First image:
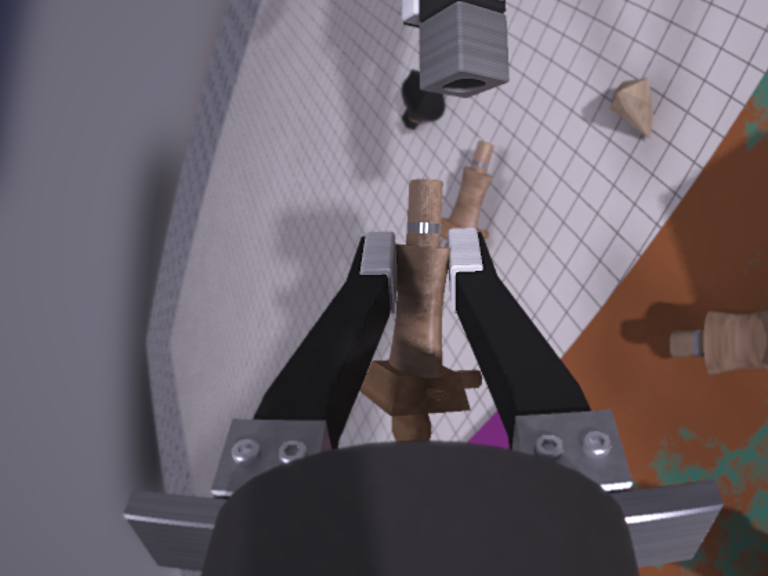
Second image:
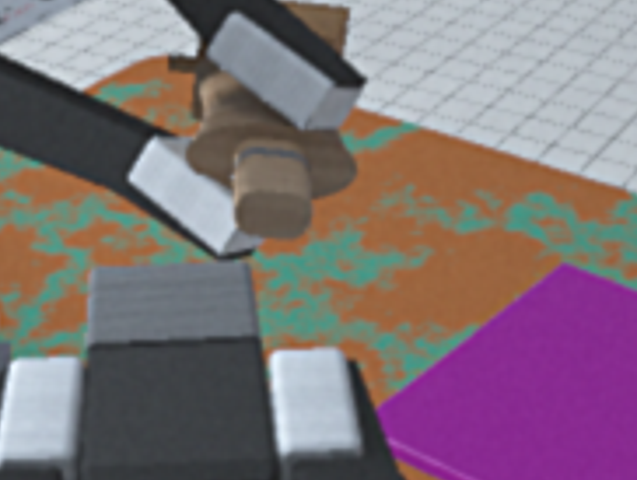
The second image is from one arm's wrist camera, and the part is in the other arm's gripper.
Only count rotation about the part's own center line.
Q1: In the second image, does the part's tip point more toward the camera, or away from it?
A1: toward
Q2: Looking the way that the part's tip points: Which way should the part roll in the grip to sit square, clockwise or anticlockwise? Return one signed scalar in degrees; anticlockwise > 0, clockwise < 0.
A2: 26
